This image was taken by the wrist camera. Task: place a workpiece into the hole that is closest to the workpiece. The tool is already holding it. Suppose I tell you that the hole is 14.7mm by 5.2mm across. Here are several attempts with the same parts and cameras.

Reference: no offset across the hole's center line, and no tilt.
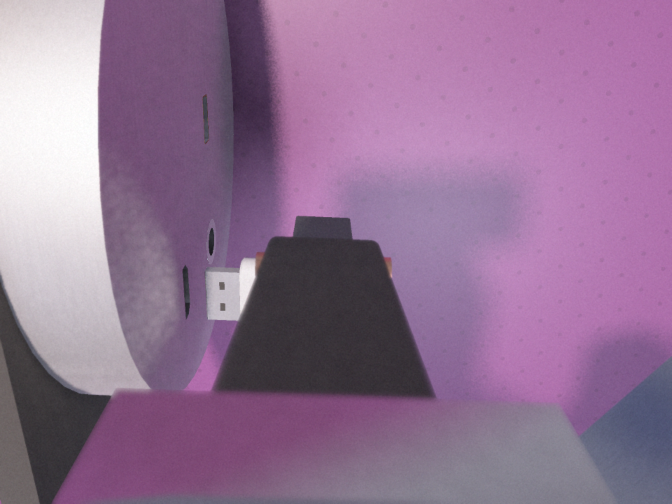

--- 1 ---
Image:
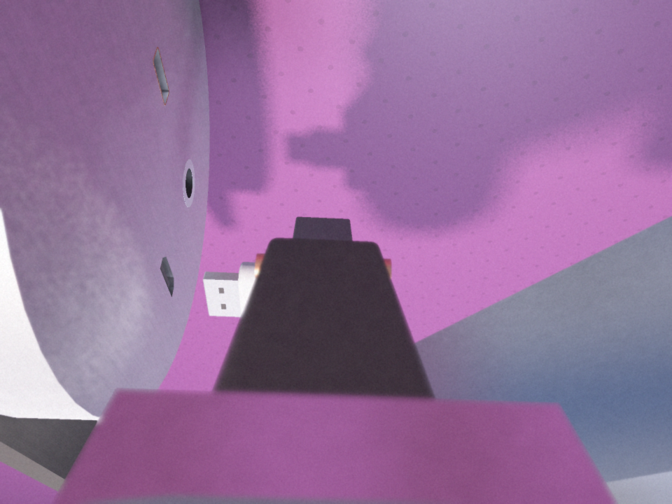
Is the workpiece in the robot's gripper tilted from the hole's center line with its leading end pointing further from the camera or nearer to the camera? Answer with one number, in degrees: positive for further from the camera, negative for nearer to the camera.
0
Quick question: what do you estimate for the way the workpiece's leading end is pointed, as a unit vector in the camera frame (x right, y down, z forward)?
[-1.00, -0.04, -0.03]
